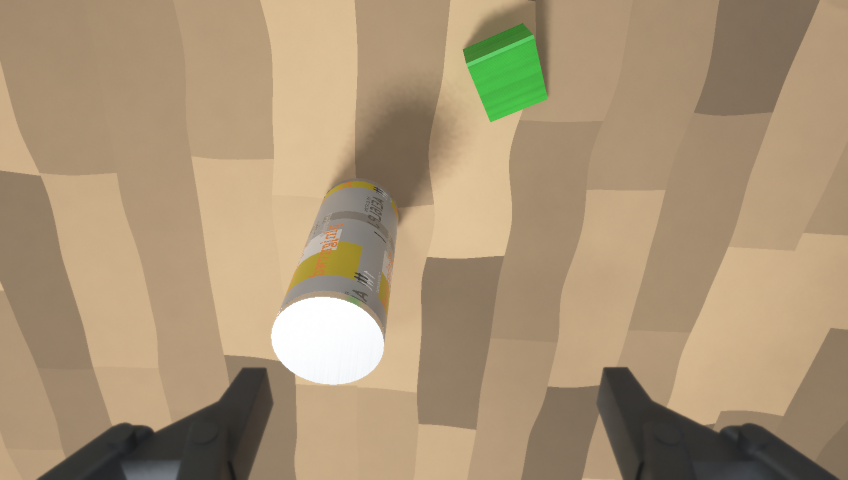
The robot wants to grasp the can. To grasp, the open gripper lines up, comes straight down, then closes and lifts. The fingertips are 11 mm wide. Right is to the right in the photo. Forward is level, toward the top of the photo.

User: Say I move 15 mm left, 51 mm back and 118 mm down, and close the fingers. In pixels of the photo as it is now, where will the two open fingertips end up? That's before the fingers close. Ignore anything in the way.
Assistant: [320, 277] and [478, 276]

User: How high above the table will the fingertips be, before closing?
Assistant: 131 mm

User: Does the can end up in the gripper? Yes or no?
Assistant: No
